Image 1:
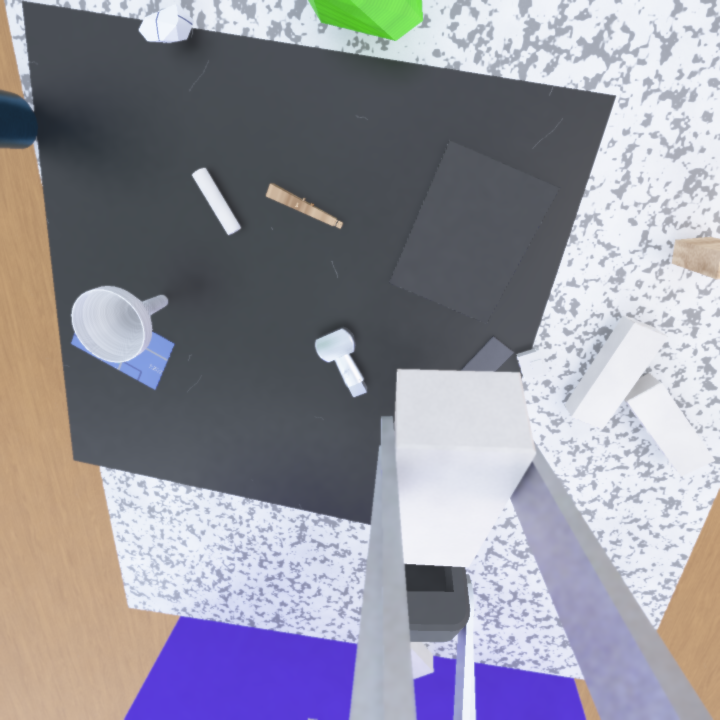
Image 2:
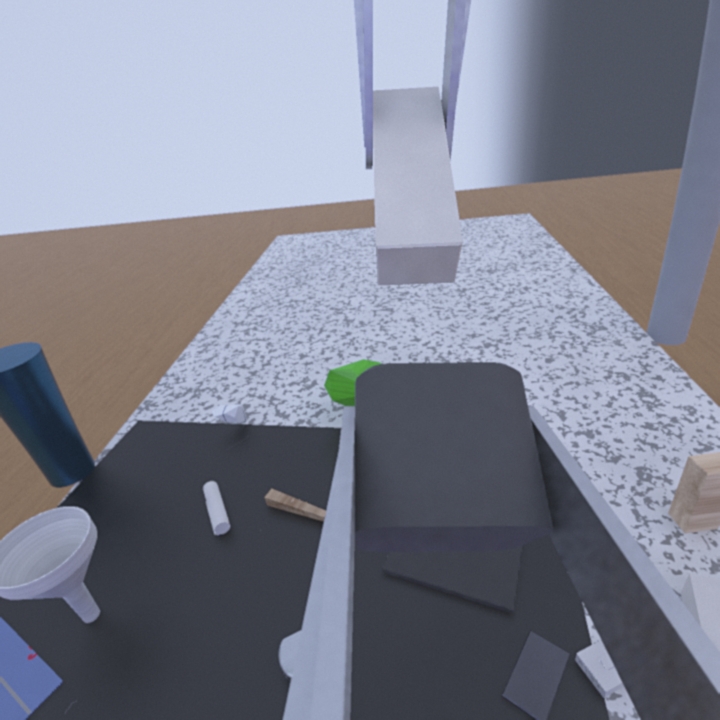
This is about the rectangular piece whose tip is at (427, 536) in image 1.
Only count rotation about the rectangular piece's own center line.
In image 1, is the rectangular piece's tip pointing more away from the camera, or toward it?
away
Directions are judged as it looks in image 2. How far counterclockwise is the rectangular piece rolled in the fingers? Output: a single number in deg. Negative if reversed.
3
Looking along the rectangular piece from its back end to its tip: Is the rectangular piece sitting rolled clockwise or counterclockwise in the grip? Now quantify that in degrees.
clockwise, 3 deg
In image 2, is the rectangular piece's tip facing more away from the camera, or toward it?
toward
